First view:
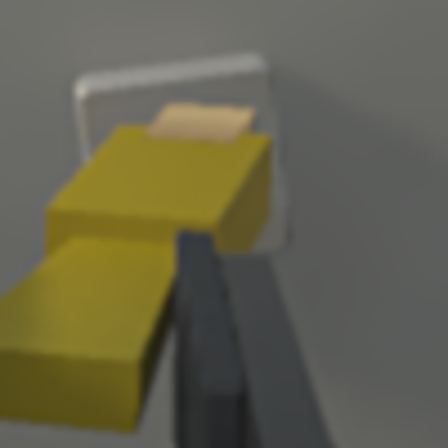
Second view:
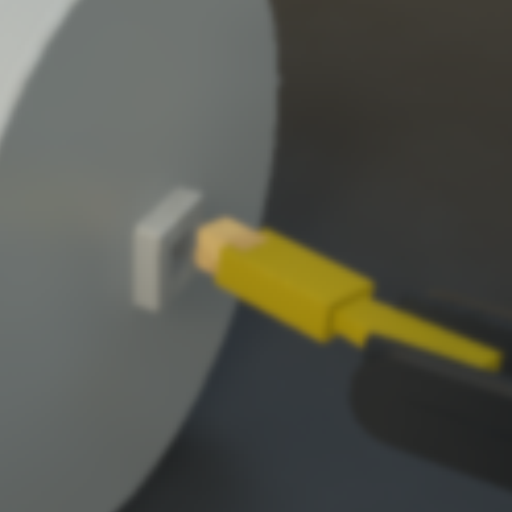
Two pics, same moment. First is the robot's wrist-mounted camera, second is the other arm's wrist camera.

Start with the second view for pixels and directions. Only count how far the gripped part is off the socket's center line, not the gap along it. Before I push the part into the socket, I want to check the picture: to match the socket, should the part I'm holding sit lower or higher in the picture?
lower
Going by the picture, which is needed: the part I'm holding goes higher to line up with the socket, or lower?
lower
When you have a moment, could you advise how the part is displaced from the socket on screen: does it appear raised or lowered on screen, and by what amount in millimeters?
Raised, 4 mm
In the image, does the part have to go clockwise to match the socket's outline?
No.
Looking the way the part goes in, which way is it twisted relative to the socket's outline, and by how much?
Clockwise, 8°
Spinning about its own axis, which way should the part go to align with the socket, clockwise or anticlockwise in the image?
It should go anticlockwise.
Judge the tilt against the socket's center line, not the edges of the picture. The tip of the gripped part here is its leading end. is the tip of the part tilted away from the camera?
yes
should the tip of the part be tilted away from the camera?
no
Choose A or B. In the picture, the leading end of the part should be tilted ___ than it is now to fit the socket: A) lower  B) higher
A
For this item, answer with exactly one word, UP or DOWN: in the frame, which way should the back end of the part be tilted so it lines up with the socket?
UP
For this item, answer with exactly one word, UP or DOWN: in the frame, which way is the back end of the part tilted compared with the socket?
DOWN
